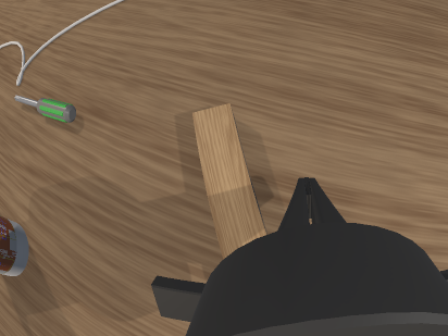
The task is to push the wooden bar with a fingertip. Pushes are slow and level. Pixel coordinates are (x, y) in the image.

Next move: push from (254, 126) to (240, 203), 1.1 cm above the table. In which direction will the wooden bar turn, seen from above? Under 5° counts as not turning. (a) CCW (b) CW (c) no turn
c
